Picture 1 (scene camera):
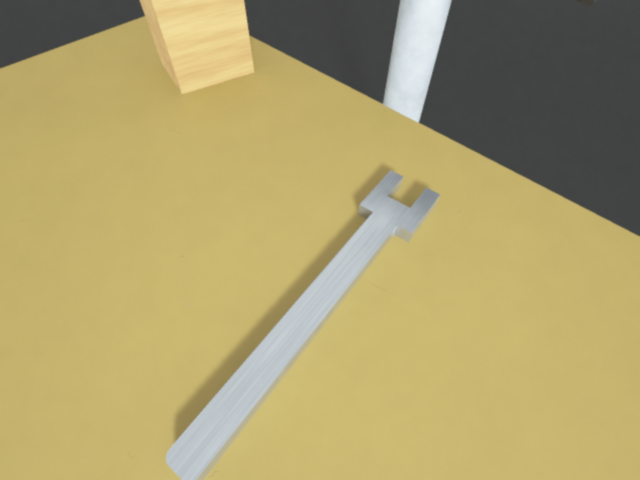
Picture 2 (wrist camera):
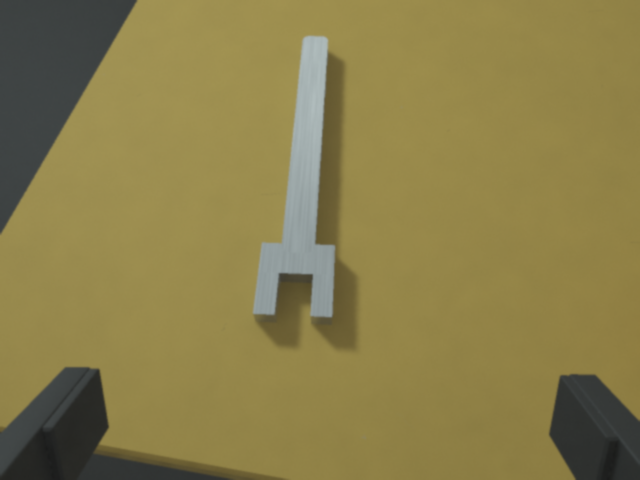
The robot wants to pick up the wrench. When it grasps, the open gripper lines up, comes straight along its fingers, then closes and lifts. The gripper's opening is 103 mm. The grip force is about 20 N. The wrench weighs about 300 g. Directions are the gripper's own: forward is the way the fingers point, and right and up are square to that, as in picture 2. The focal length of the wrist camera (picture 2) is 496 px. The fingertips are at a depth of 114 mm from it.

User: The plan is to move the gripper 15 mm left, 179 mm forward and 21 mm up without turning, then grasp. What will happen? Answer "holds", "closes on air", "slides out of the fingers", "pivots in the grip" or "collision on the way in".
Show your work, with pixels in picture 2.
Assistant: Open fingertips: [211, 166] and [395, 167]
Their height above the table: 11 mm
Way in: clear.
The fingers overlap it by 7 mm from their tips.
Width at the pads: 16 mm
Once gripped, the pads press on it head-on.
Weight: about 300 g
Center of mass: [305, 168]
The pads can hold that.
Answer: holds

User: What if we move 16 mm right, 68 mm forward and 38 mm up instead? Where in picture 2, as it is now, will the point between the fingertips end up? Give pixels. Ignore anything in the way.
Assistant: [378, 176]

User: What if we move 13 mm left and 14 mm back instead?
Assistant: [265, 443]

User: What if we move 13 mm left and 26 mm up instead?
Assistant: [267, 298]

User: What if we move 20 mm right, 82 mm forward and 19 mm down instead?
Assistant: [378, 311]
